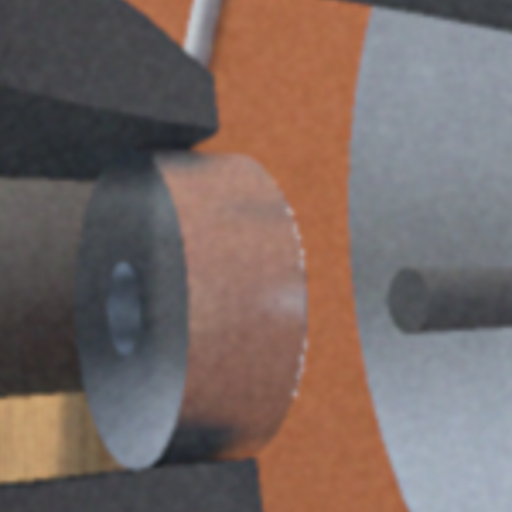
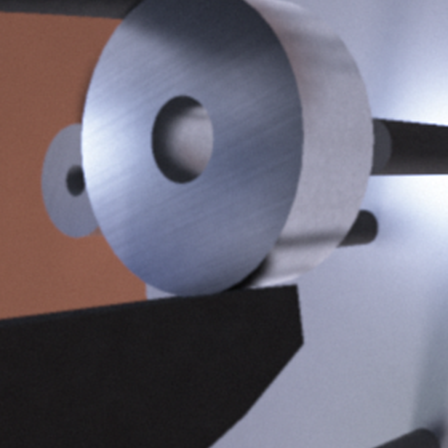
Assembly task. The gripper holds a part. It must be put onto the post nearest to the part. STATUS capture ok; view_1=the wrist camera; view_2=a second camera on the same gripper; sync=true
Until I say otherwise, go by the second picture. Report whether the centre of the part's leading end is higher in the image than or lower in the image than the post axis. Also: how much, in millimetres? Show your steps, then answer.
Leading end at (257, 141), post at (366, 146)
Gap along the axis ≈ 18.7 mm
Pushed straight on, it lands at (371, 146)
Its miss has a component of 0.3 px down in the image
Scale that way ≈ 9.21 px/mm
Offset = 0.3 / 9.21 = 0.0 mm
Final answer: 0.0 mm
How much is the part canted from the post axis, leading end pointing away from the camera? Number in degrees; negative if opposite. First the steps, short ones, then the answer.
Leading end at (257, 141)
10 mm back along its center line: (177, 139)
If it were straight, that would be at (177, 137)
The difference has a component of 0.2 px closer to the camera
At about 8.44 px/mm, that's 0.2 / 8.44 = 0.0 mm
Its back end leans asin(0.0 / 10) = 0° that way
Final answer: 0
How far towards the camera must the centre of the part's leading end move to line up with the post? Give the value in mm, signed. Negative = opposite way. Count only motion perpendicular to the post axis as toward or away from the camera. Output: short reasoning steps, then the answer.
The second picture: leading end at (257, 141), post at (366, 146)
The first picture: leading end at (228, 306), post at (407, 300)
Let g be the gap along the axis, d the offset away from the second picture's camera, and s the offset downward in the second picture
s ≈ 0.0 mm
In the second picture it looks 10.0 mm out along the axis: 0.56 g + 0.83 d = 10.0
In the first picture it looks 15.1 mm out along the axis: 0.79 g - 0.61 d - 0.03 s = 15.1
Solving: g = 18.7 mm, d = -0.6 mm
Final answer: -0.6
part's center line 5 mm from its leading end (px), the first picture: (175, 307)
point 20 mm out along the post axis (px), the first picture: (218, 307)
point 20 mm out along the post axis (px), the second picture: (242, 140)
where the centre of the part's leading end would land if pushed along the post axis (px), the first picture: (403, 300)
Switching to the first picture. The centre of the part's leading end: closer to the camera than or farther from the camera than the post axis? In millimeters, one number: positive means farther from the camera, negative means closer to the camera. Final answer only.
+0.6
